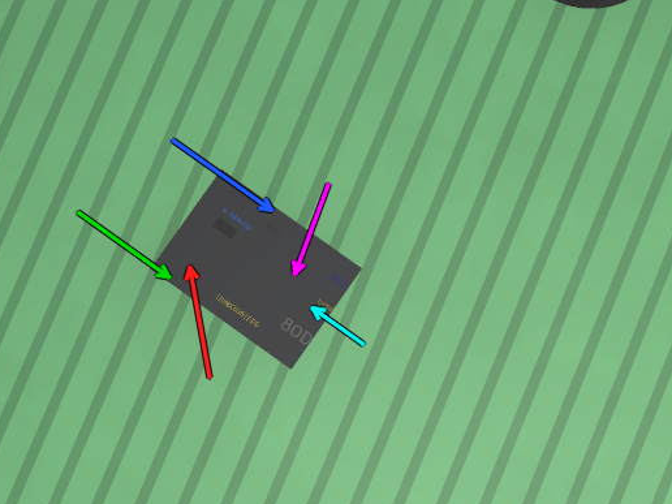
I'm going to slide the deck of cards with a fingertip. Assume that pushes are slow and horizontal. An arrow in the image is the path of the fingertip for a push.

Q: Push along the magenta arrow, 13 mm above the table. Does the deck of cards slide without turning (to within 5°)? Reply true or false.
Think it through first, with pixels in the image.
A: The push goes from (328, 184) to (295, 273).
In the image, it goes mostly down.
The center of mass is at (256, 267).
The push's line passes right of the center of mass.
Pushing down, right of the center of mass, turns it clockwise.
Answer: false
